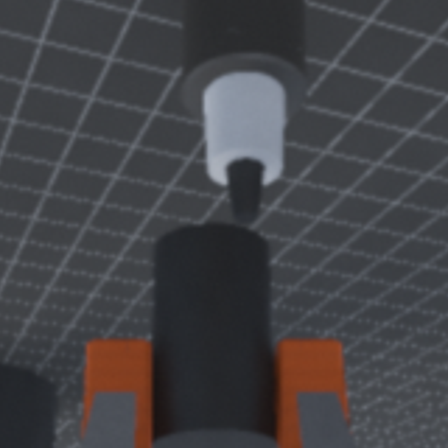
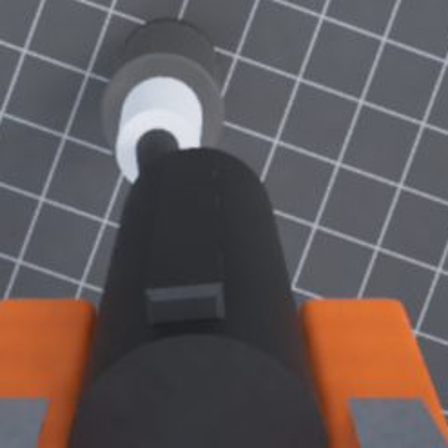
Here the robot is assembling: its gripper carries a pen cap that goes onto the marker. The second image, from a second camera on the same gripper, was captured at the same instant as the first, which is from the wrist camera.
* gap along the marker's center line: 6.5 mm
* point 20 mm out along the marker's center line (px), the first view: (247, 339)
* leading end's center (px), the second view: (197, 221)
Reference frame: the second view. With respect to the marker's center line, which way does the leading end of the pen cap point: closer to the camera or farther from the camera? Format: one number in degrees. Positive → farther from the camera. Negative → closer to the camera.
0.0
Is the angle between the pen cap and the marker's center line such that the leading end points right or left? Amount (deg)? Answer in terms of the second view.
right, 0.8 degrees
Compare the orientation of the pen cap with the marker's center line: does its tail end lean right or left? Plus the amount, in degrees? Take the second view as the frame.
left, 0.8 degrees
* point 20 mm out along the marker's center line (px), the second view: (142, 277)
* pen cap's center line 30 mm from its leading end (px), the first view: (214, 443)
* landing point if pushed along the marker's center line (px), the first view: (211, 211)
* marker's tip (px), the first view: (245, 217)
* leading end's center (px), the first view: (211, 250)
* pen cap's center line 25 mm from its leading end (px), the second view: (197, 398)
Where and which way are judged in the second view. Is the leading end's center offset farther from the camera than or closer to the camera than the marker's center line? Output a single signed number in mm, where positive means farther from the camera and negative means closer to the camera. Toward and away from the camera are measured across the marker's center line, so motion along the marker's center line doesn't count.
1.7
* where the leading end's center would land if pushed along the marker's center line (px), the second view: (196, 193)
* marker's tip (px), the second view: (154, 179)
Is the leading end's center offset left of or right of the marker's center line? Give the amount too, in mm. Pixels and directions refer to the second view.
right, 5.5 mm
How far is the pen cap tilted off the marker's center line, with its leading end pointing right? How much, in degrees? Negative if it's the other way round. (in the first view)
-0.8
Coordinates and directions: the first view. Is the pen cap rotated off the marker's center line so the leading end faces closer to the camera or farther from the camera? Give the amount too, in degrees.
closer, 0.1 degrees
